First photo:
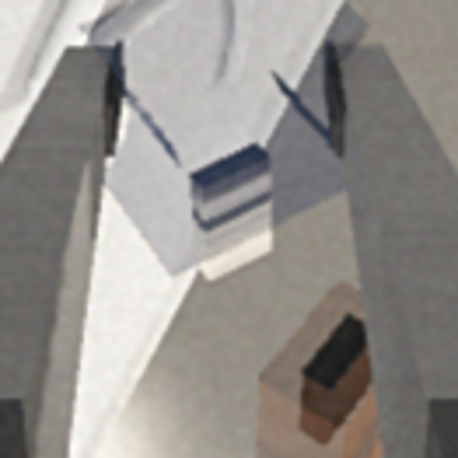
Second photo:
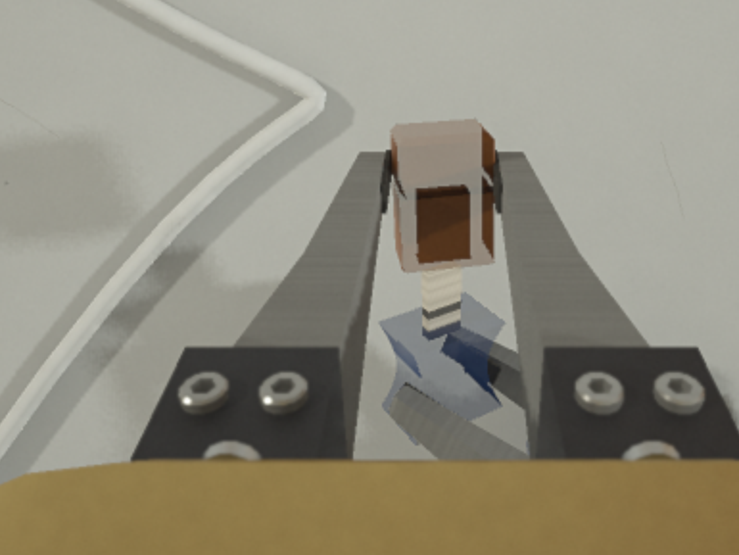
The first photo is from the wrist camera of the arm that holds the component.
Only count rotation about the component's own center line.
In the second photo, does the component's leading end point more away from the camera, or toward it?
Toward

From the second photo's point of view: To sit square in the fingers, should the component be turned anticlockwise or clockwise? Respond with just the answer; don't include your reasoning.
Anticlockwise

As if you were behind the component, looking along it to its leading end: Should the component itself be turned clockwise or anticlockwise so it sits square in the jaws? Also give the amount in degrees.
Clockwise, 31 degrees
